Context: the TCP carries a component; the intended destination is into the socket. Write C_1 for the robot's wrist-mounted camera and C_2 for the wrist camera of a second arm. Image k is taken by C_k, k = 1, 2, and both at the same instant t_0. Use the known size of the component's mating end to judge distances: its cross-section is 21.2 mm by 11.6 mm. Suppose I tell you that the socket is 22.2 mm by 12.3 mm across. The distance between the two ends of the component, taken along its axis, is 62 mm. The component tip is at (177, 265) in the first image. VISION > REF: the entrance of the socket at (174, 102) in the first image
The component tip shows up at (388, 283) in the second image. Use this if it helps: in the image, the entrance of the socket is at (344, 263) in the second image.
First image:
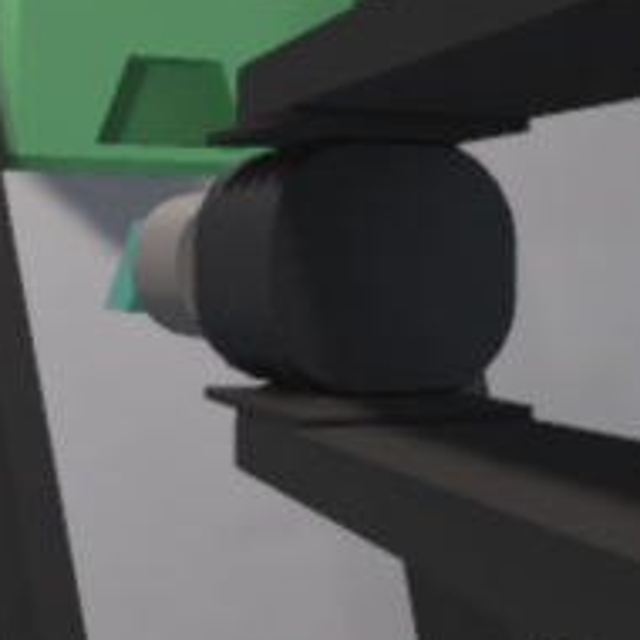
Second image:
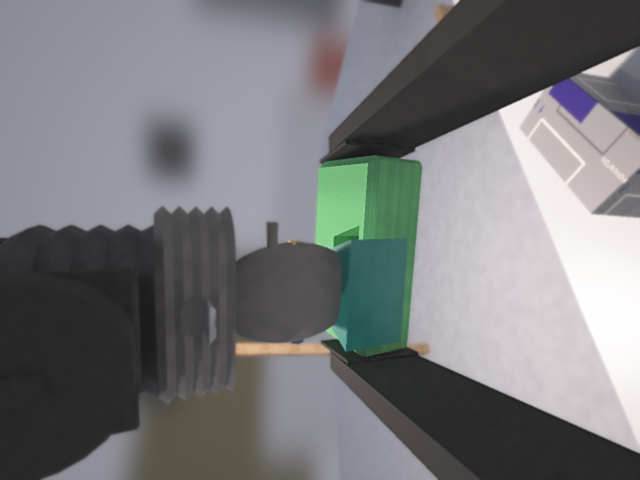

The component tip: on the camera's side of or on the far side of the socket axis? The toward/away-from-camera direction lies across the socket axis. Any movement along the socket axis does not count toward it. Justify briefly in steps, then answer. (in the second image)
The second image: leading end at (388, 283), socket at (344, 263)
The first image: leading end at (177, 265), socket at (174, 102)
Let g be the gap along the axis, d the offset away from the second image's camera, and s the offset downward in the second image
s ≈ 5.6 mm
In the second image it looks -9.2 mm out along the axis: 0.84 g + 0.54 d - 0.02 s = -9.2
In the first image it looks 21.7 mm across the axis (down is positive): -1.0 d + 0.04 s = 21.7
Solving: g = 3.0 mm, d = -21.5 mm
Answer: Camera's side
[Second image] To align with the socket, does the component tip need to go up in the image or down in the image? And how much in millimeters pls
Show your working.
Leading end at (388, 283), socket at (344, 263)
Gap along the axis ≈ 3.0 mm
Pushed straight in, it lands at (399, 282)
Its miss has a component of 23.0 px down in the image
Scale that way ≈ 4.08 px/mm
Offset = 23.0 / 4.08 = 5.6 mm
Answer: 5.6 mm up
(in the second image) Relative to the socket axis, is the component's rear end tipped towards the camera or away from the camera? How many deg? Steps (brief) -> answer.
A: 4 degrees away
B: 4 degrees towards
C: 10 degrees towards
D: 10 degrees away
If it were straight, the component would be seen about 51° from end-on
It's seen about 55° from end-on
Its rear end leans 55 - 51 = 4° away from the camera, so its leading end points towards the camera
Answer: A
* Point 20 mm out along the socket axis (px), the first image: (227, 92)
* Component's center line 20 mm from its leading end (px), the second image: (301, 291)
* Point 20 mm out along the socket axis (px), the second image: (275, 267)
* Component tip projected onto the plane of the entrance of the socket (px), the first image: (170, 263)
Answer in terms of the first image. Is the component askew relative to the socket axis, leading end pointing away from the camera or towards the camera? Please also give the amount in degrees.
1 degree away
